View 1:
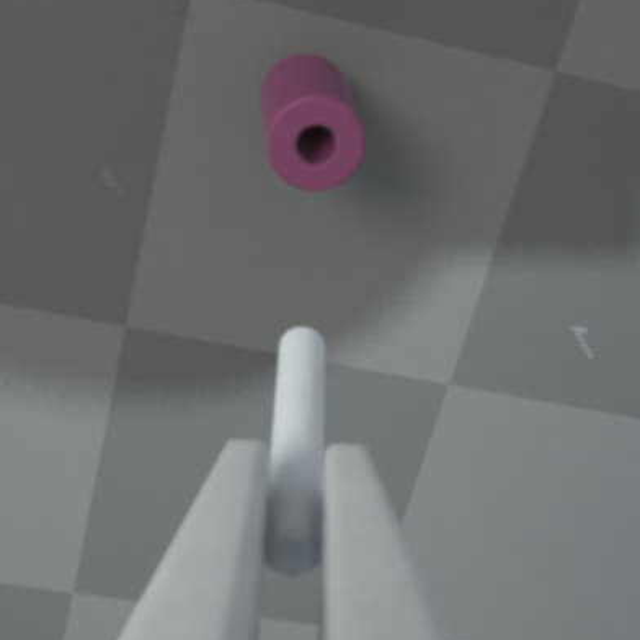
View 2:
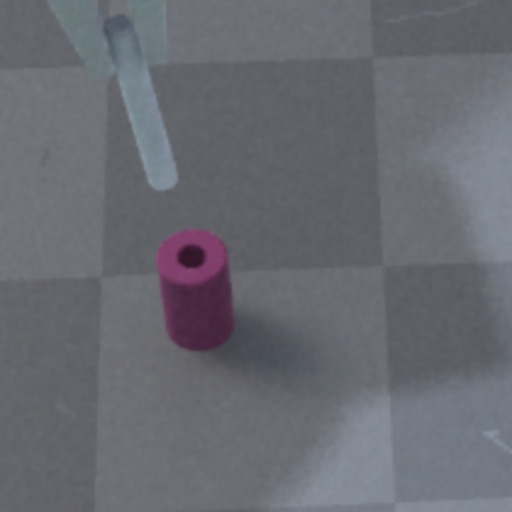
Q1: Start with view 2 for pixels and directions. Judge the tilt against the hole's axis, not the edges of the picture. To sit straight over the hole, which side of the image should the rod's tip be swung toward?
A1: Left
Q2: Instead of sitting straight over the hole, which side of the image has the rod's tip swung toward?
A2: Right
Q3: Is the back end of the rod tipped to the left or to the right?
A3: left
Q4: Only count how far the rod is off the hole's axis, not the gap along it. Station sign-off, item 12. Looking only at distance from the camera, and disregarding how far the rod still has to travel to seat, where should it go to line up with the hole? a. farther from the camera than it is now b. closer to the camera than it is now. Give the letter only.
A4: a
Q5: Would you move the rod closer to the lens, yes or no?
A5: No
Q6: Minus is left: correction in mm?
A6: 2.7 mm
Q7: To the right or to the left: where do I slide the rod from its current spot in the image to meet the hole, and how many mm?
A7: To the right, 2.7 mm
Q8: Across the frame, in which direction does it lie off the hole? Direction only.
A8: left
